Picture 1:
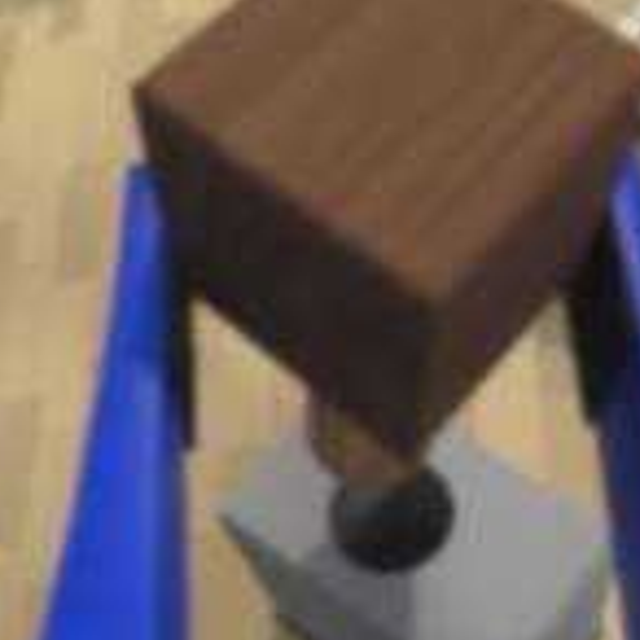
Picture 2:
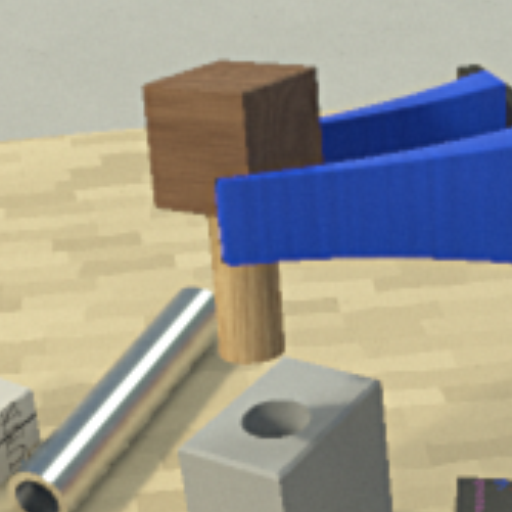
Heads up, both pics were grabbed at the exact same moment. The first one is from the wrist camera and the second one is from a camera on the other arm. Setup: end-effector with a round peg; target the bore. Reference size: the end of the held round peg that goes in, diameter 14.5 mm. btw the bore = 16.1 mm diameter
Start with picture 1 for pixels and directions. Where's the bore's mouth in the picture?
(390,513)
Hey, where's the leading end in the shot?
(370,427)
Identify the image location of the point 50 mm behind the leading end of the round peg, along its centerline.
(395,163)
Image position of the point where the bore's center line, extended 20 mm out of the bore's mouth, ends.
(371,447)
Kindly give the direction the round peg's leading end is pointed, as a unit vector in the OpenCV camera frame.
[0.03, 0.51, 0.86]
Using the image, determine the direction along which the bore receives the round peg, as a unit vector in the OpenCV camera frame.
[0.19, 0.55, 0.82]
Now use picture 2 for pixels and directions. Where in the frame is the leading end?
(252,351)
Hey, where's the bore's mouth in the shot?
(275,418)
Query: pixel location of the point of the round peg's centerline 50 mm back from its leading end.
(234,128)
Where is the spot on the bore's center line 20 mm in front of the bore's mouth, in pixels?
(266,342)
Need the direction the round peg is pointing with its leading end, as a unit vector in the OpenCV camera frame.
[0.08, 0.92, 0.37]
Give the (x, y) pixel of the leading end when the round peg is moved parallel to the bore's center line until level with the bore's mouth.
(262,421)
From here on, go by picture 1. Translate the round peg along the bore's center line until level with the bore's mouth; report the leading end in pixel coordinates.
(387,490)
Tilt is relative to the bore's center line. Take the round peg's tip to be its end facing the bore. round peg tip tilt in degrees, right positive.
-8.1
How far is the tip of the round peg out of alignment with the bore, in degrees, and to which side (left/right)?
8.1 degrees, left
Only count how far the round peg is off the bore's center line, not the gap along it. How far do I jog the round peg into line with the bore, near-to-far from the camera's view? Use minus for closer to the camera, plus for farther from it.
-3.2 mm
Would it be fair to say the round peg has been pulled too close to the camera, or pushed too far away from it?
pushed
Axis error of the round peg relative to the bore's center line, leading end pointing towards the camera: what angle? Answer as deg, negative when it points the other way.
-5.0
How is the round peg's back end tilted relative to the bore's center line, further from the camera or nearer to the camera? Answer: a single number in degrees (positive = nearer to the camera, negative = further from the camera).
5.0
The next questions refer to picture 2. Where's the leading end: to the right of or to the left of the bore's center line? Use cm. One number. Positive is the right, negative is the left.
-0.32
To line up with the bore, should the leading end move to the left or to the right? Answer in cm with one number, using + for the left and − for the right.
-0.32
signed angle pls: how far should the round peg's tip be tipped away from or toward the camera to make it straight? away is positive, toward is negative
+9.2°
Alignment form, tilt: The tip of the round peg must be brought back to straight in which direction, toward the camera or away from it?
The tip must be brought back 9.2° away from the camera.
